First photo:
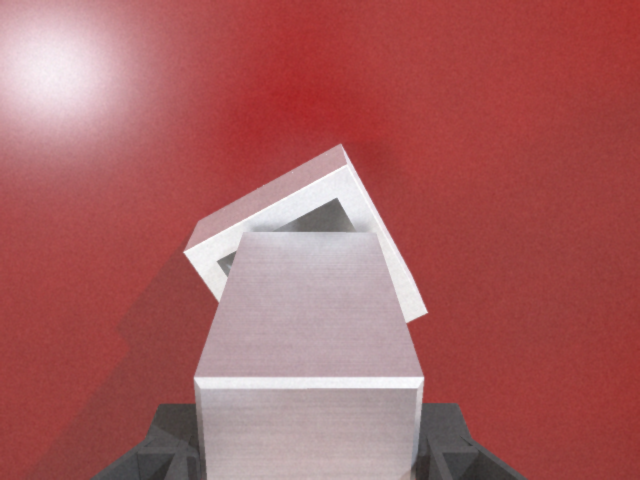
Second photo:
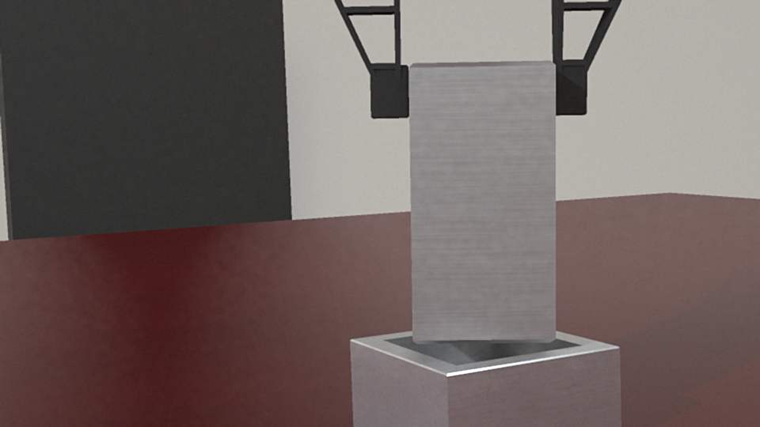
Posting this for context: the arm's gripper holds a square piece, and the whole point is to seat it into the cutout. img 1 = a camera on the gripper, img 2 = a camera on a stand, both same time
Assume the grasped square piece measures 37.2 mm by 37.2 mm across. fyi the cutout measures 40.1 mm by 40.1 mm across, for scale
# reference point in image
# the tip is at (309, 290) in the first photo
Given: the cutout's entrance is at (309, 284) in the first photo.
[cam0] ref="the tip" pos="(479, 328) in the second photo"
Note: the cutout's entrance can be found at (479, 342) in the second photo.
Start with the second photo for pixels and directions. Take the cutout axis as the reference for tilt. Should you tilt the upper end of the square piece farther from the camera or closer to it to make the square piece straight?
farther
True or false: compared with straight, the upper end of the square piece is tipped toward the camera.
True
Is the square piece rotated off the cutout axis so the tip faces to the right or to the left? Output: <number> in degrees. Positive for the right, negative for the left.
-1.2
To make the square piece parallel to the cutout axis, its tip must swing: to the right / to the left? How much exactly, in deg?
1.2 degrees right
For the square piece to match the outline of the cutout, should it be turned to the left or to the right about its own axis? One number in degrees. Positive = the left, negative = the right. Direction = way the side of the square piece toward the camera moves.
-29.2
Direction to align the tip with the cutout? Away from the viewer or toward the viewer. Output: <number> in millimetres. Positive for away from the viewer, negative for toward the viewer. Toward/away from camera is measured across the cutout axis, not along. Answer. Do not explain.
-0.1
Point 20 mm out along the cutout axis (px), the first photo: (310, 317)
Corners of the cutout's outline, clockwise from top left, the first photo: (216, 261), (337, 197), (398, 306), (284, 361)
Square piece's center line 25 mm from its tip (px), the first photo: (309, 333)
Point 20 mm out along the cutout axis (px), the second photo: (477, 271)
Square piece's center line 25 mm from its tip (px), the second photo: (478, 239)
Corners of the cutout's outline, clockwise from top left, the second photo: (382, 340), (499, 323), (582, 345), (456, 365)
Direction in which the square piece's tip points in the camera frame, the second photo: [0.02, 0.99, 0.12]
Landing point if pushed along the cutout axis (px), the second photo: (479, 342)
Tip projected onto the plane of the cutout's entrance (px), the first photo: (309, 284)
